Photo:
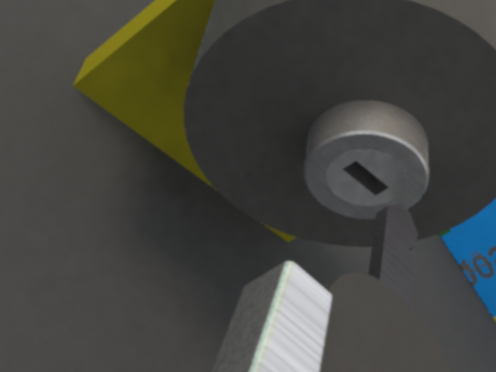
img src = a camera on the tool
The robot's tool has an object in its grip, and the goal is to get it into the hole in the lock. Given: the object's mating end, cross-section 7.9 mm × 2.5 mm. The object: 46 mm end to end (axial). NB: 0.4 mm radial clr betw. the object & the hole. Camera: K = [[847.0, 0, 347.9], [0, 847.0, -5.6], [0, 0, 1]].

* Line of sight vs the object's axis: 43°
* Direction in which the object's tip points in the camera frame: [0.12, -0.48, 0.87]
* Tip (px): (399, 211)

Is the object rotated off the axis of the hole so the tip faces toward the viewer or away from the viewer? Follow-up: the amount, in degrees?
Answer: 5° away

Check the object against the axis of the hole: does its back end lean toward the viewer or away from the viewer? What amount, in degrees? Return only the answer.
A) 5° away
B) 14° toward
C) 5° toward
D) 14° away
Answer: C
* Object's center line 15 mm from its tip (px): (392, 282)
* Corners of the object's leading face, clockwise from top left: (388, 210), (400, 203), (409, 212), (398, 219)

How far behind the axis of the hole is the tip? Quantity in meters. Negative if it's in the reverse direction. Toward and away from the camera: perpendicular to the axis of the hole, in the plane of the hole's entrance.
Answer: -0.002

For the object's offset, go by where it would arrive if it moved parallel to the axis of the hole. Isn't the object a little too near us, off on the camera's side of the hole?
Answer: Yes

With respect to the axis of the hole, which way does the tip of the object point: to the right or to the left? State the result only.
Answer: Right

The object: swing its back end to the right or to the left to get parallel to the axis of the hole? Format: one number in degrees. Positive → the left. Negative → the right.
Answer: -4
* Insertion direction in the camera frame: [0.05, -0.56, 0.82]
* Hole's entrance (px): (366, 178)

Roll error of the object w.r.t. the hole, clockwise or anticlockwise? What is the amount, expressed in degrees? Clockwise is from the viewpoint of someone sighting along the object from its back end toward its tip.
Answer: 0°
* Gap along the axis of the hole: 0.009 m
